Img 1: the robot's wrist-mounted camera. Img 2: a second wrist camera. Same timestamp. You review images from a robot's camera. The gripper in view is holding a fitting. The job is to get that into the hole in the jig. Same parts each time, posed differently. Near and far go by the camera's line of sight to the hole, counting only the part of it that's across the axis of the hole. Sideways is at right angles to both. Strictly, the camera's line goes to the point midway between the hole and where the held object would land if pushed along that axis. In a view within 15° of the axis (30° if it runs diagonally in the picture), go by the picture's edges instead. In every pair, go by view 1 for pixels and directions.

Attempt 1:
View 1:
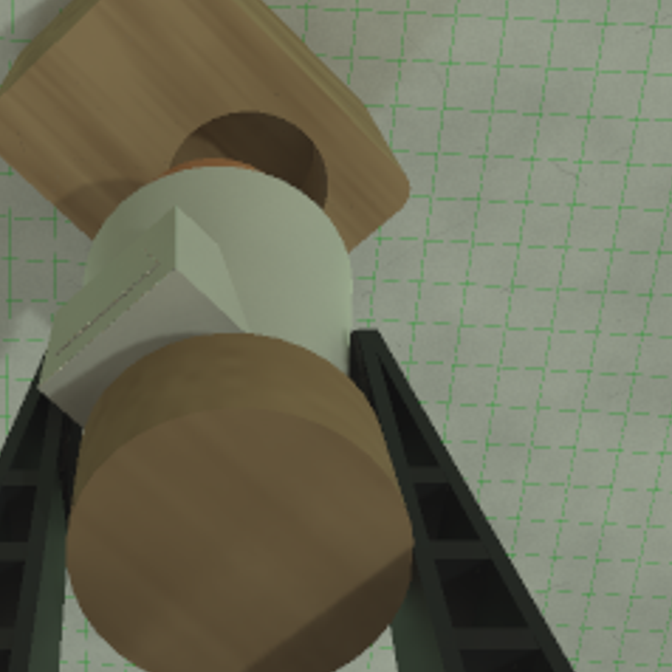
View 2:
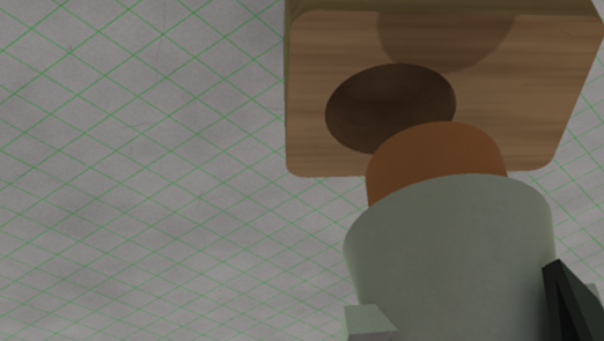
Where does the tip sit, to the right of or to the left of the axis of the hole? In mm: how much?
left, 7.4 mm
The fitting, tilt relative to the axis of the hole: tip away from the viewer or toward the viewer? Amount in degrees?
0°
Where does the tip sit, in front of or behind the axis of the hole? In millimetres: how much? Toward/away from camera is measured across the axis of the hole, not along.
in front, 1.8 mm
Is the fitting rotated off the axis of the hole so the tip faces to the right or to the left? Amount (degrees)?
0°

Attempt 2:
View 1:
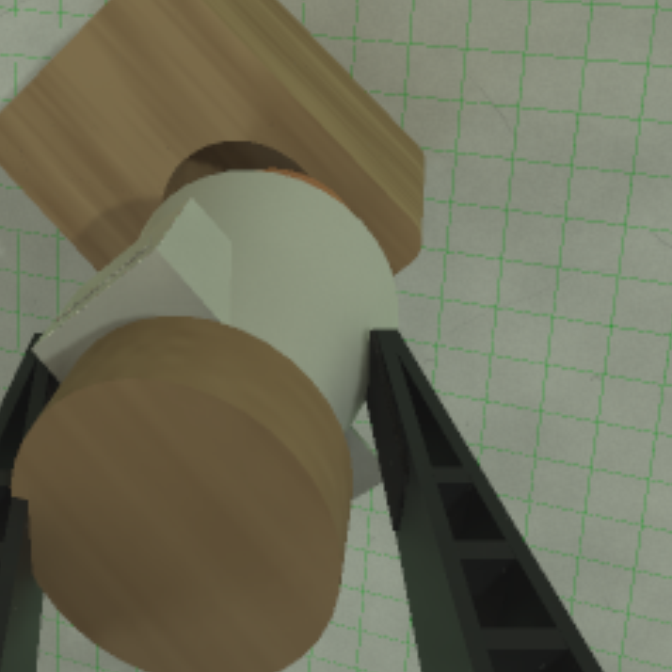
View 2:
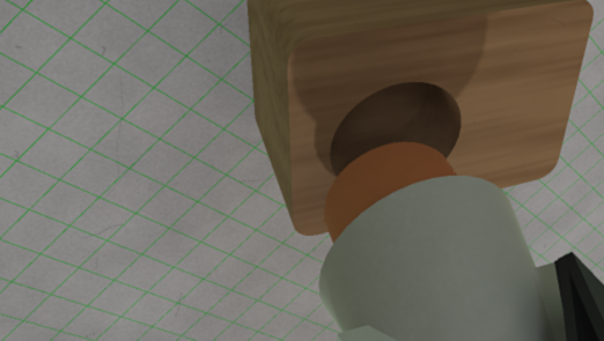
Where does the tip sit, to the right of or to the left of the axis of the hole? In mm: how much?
right, 7.6 mm
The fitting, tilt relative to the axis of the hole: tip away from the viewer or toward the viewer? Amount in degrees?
0°
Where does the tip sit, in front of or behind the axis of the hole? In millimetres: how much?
in front, 3.4 mm
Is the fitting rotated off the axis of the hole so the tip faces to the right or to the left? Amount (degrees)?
0°

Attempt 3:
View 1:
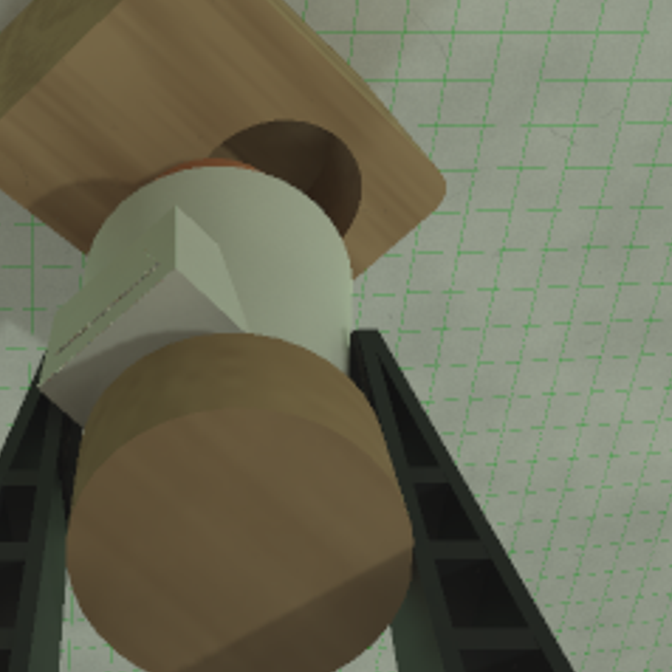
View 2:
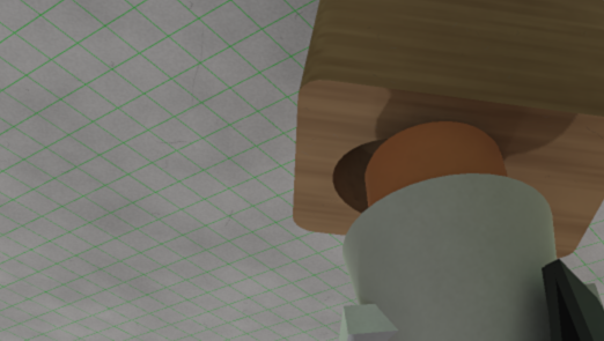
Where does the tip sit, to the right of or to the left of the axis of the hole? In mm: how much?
left, 12.6 mm
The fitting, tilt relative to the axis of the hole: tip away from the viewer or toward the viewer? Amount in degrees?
away, 9°
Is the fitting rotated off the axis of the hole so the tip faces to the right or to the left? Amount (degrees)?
right, 6°

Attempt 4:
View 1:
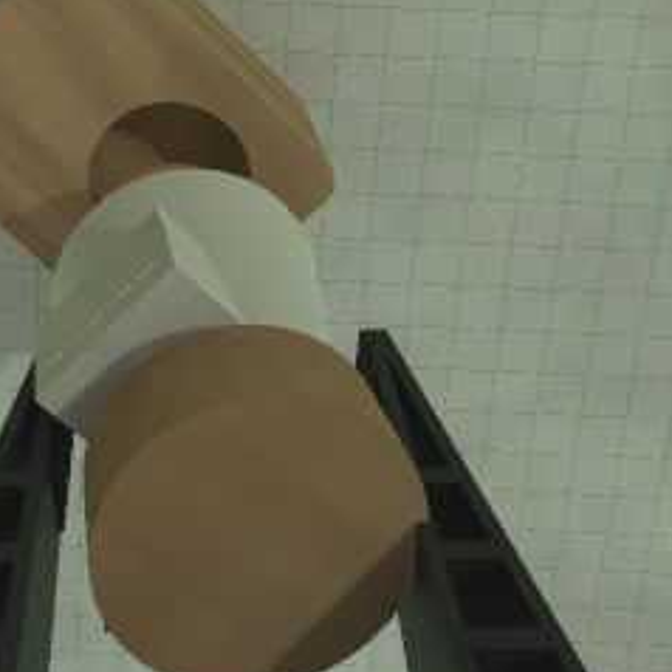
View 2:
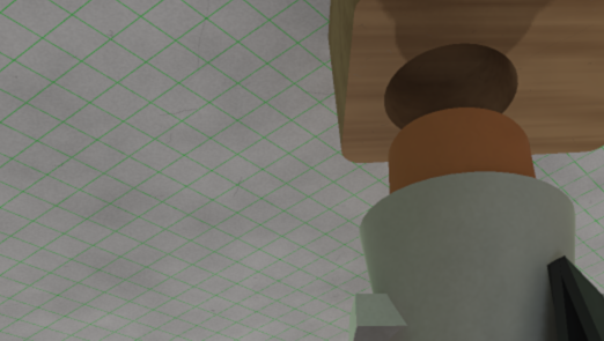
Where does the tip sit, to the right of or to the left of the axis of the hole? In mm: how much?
right, 0.2 mm
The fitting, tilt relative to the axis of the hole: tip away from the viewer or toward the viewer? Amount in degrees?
0°
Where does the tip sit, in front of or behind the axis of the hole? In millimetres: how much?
behind, 3.8 mm
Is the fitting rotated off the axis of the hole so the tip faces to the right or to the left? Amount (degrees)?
left, 8°

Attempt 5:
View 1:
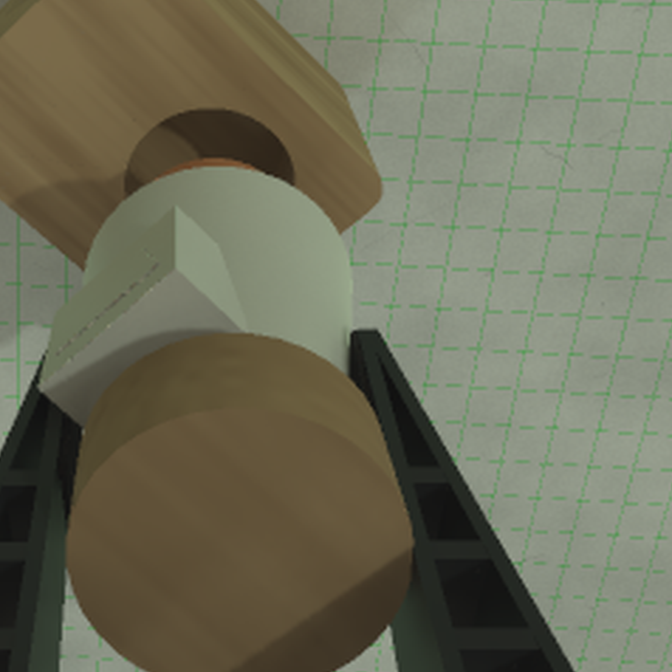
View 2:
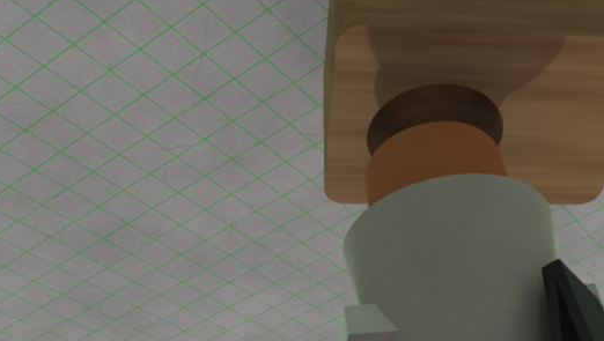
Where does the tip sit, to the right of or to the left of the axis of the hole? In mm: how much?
0.0 mm
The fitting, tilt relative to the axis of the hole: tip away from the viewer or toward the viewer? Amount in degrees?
away, 5°
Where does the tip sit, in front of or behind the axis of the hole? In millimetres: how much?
behind, 3.1 mm
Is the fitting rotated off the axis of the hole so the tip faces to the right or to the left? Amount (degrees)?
left, 1°

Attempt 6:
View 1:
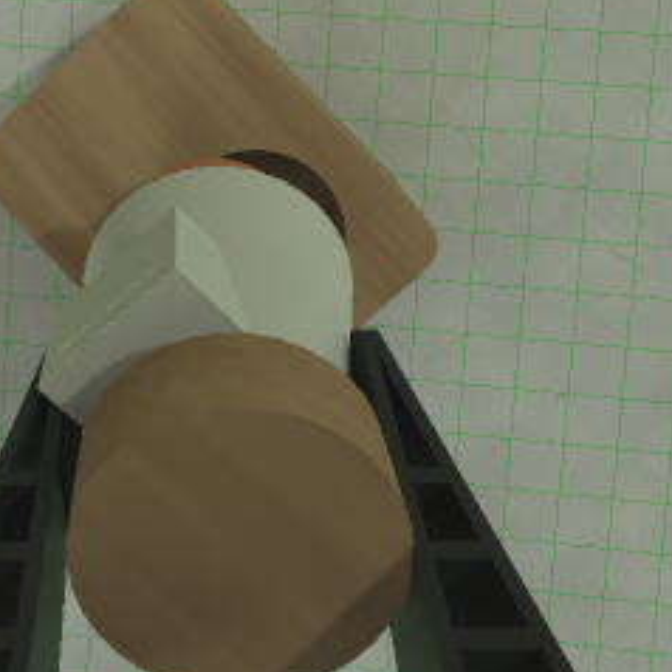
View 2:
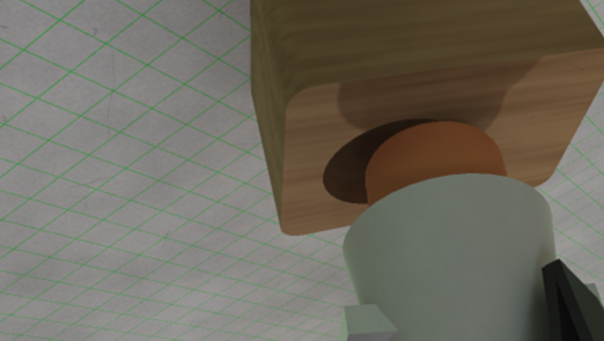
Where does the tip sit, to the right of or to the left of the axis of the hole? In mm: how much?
left, 7.8 mm
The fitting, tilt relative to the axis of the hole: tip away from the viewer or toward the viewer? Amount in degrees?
toward, 11°
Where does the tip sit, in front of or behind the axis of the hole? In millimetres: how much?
in front, 2.1 mm
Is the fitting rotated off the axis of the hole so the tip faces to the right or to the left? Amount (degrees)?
left, 3°
